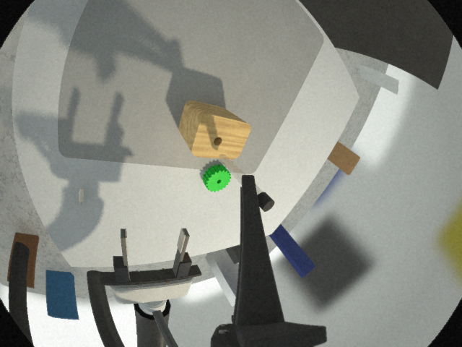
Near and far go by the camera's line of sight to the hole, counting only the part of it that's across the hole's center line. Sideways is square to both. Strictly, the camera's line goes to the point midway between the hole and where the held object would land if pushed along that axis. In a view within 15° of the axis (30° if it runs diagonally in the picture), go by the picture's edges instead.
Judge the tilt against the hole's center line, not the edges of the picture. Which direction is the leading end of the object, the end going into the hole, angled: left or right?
left
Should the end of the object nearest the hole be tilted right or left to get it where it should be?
right
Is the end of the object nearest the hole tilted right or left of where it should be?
left
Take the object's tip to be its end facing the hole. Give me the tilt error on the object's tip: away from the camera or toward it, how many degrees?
Away from the camera, 4°
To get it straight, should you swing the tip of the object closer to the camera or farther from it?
closer
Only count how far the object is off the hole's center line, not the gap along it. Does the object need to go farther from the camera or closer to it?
Closer to the camera, by 13.0 mm.
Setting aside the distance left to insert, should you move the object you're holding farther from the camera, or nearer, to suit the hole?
Nearer
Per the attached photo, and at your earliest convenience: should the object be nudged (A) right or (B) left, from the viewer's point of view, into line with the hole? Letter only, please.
A
